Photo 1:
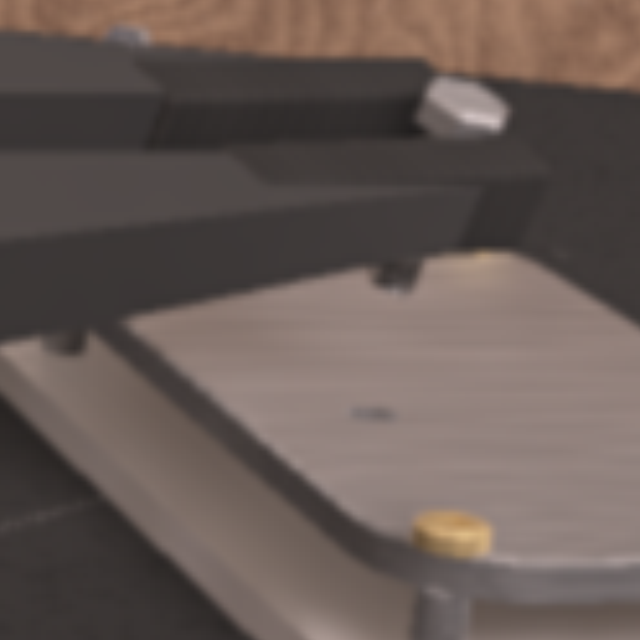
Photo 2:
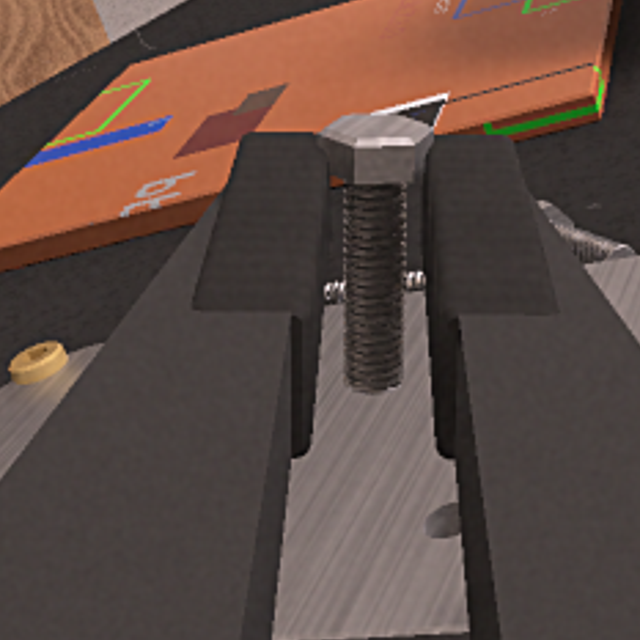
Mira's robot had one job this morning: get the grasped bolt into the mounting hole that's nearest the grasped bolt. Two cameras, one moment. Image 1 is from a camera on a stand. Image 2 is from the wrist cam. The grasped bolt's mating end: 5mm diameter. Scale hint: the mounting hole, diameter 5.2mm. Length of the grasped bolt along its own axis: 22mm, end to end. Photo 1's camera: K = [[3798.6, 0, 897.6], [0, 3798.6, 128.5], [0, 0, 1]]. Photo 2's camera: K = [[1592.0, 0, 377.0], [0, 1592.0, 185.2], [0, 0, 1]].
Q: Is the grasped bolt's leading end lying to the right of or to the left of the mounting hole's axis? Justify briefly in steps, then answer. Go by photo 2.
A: Leading end at (373, 382), mounting hole at (452, 519)
Gap along the axis ≈ 12.4 mm
Pushed straight in, it lands at (421, 510)
Its miss has a component of 26.2 px to the left
Scale that way ≈ 12.17 px/mm
Offset = 26.2 / 12.17 = 2.2 mm
So: Left
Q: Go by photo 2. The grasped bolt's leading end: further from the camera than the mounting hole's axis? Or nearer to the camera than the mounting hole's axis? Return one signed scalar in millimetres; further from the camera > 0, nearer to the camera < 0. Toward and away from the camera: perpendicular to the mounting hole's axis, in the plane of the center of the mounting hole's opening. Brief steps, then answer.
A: Photo 2: leading end at (373, 382), mounting hole at (452, 519)
Photo 1: leading end at (389, 282), mounting hole at (372, 414)
Let g be the gap along the axis, d the offset away from photo 2's camera, and s the offset to the right in photo 2
s ≈ -2.2 mm
In photo 2 it looks 12.3 mm out along the axis: 0.86 g + 0.5 d = 12.3
In photo 1 it looks 0.2 mm across the axis (right is positive): 0.6 d + 0.8 s = 0.2
Solving: g = 12.4 mm, d = 3.3 mm
So: 3.3
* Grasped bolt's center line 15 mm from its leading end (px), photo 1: (444, 155)
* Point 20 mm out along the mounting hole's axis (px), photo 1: (396, 216)
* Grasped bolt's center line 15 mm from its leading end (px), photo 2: (375, 206)
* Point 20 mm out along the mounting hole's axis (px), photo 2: (373, 305)
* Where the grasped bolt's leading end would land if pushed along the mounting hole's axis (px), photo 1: (375, 404)
